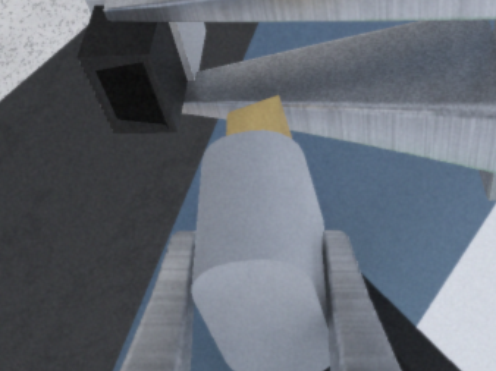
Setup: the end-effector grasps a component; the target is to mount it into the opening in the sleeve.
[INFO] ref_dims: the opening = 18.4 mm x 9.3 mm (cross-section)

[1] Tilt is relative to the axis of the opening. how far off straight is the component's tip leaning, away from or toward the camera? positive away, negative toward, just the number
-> +10°
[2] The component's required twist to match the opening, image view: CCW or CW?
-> CW
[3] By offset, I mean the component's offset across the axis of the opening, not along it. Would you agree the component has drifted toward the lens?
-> Yes
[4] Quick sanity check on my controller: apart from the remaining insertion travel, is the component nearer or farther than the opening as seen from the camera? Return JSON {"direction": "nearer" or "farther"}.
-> {"direction": "nearer"}
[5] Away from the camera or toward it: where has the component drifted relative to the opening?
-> Toward it
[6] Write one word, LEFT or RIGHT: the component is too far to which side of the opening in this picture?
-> RIGHT
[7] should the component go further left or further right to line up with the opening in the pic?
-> further left
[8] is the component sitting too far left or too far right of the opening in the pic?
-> too far right
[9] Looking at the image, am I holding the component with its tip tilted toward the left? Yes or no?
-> Yes
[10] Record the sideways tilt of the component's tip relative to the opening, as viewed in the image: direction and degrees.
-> Left, 3°
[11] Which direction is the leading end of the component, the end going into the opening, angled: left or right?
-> left
